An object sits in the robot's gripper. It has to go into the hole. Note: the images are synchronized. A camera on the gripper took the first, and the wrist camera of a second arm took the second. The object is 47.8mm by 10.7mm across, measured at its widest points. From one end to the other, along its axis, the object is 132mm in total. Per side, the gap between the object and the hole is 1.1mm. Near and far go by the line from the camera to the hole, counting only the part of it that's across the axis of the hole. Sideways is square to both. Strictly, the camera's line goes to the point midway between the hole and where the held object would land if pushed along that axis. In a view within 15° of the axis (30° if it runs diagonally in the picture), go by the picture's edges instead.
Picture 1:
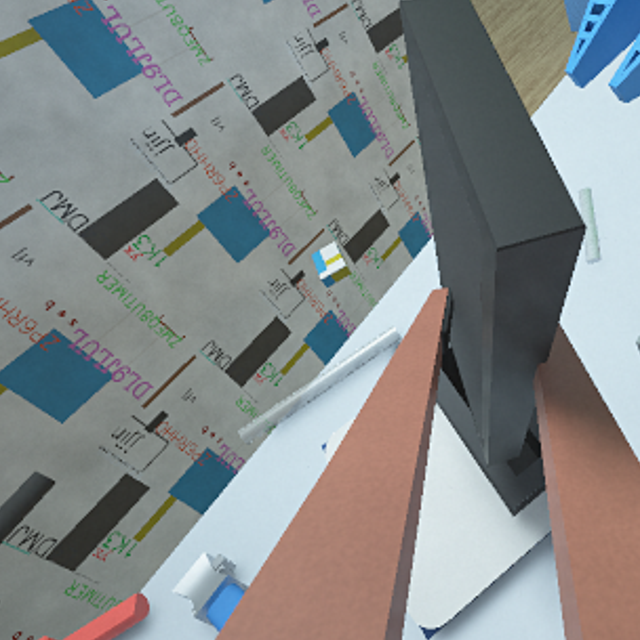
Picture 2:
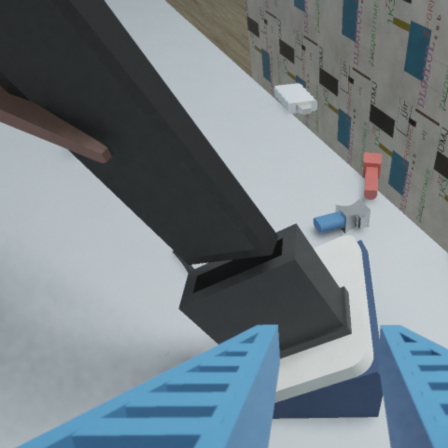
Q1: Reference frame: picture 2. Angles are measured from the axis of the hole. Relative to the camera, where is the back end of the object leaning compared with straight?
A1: Toward the camera
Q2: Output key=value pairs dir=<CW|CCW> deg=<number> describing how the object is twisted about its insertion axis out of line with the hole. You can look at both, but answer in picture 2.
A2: dir=CW deg=18
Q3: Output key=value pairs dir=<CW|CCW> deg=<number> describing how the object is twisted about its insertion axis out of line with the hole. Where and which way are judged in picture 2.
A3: dir=CW deg=18
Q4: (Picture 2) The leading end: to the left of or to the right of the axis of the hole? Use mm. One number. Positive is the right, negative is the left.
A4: 3
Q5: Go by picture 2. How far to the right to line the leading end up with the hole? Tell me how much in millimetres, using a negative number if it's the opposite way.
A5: -3
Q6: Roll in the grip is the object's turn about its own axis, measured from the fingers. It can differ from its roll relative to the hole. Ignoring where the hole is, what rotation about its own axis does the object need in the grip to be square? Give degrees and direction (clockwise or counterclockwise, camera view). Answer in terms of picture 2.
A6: 18° clockwise
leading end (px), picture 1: [481, 391]
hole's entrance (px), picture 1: [487, 403]
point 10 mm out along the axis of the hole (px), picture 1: [486, 398]
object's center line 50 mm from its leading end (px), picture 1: [480, 335]
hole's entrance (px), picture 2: [237, 266]
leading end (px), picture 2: [232, 251]
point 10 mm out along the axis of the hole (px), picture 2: [224, 251]
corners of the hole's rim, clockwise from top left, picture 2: [197, 275], [283, 237], [281, 255], [192, 293]
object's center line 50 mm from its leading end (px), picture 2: [154, 164]
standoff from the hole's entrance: 8 mm
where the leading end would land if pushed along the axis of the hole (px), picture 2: [242, 263]
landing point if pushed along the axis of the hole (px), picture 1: [482, 396]
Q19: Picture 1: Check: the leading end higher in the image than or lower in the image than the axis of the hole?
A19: higher
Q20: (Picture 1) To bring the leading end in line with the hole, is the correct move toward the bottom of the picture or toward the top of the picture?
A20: down
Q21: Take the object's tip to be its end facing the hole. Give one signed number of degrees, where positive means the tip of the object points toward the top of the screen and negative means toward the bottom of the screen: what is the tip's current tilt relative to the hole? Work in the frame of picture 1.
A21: -6
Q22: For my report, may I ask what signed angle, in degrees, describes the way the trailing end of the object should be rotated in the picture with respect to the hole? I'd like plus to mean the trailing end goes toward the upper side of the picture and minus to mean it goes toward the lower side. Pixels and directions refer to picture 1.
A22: -6°
